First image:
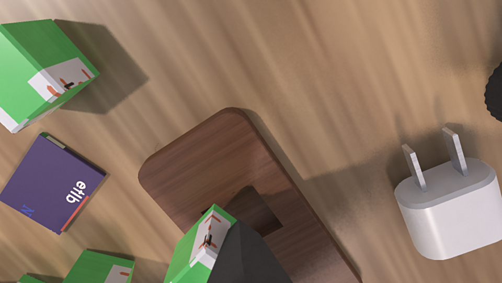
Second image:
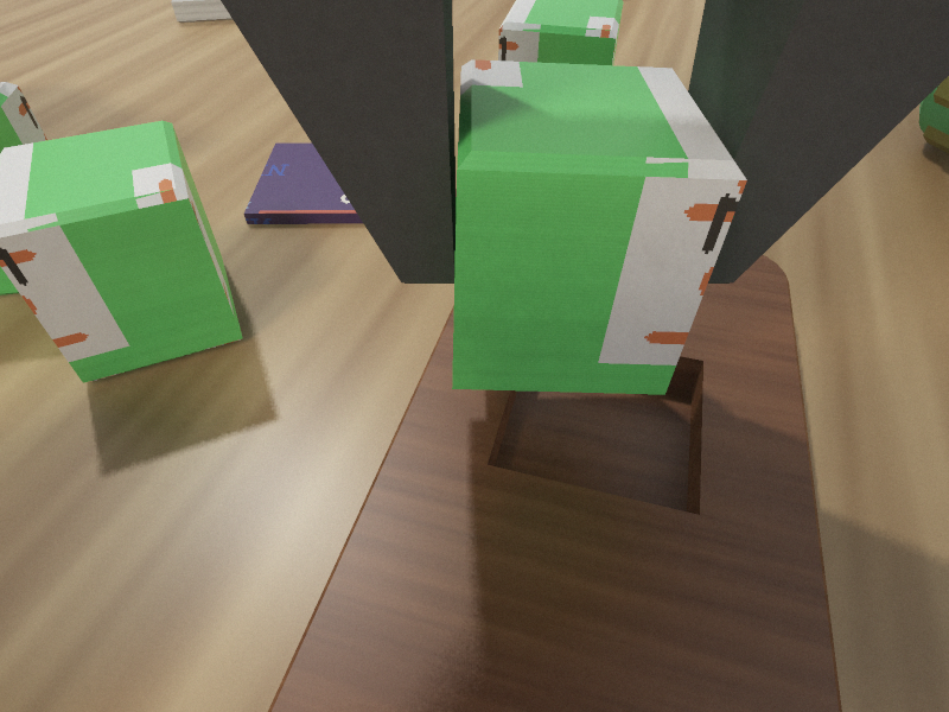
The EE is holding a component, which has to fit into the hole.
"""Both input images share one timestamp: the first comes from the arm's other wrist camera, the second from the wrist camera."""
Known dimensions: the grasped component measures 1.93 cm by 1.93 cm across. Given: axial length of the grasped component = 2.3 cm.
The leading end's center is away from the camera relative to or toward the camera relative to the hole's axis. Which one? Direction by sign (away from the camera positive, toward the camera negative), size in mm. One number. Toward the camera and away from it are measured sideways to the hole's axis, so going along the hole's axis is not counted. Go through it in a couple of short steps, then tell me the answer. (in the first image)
The first image: leading end at [219, 239], hole at [242, 219]
The second image: leading end at [548, 328], hole at [603, 408]
Let g be the gap along the axis, d the offset away from the first image's camera, and s the offset to the right in the first image
s ≈ -7.1 mm
In the first image it looks 6.5 mm out along the axis: 0.58 g + 0.81 d + 0.04 s = 6.5
In the second image it looks 6.6 mm out along the axis: 0.65 g - 0.62 d - 0.45 s = 6.6
Solving: g = 7.9 mm, d = 2.7 mm
=> 2.7
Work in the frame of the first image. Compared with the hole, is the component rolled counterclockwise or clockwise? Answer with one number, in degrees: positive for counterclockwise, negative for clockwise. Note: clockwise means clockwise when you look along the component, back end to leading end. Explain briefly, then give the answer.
Across its leading end, its midline runs from [197, 223] to [240, 254]
Matched to the hole, that would run from [203, 219] to [234, 258]
So it's rolled about 16° counterclockwise
=> 16
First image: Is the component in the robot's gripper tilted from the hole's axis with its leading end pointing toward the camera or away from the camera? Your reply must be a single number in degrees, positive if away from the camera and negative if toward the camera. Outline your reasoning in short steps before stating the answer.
If it were straight, the component would be seen about 39° from end-on
It's seen about 36° from end-on
Its back end leans 39 - 36 = 3° toward the camera, so its leading end points away from the camera
=> 3
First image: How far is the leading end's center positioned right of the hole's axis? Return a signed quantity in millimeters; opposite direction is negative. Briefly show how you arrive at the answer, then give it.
Leading end at [219, 239], hole at [242, 219]
Gap along the axis ≈ 7.9 mm
Pushed straight in, it lands at [221, 224]
Its miss has a component of 20.6 px left
Scale that way ≈ 2.92 px/mm
Offset = 20.6 / 2.92 = 7.1 mm
=> -7.1
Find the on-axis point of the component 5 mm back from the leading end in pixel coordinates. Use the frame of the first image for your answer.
[217, 249]
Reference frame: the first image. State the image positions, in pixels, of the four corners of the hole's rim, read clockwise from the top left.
[200, 212], [250, 183], [283, 226], [234, 252]
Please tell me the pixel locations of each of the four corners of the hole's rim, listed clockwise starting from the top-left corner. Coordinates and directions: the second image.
[530, 327], [703, 360], [699, 514], [487, 464]
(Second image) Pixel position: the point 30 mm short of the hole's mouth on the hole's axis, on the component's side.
[667, 145]
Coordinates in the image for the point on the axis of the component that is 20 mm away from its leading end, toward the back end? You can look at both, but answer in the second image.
[579, 141]
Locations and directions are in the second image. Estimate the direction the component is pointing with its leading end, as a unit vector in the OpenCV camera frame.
[-0.04, 0.72, 0.69]
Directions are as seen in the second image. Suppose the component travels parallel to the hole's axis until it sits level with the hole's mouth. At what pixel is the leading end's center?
[542, 379]
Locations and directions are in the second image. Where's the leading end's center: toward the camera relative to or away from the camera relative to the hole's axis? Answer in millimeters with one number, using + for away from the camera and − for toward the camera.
2.6
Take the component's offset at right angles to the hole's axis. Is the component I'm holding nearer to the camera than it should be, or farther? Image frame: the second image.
It's farther than it should be.
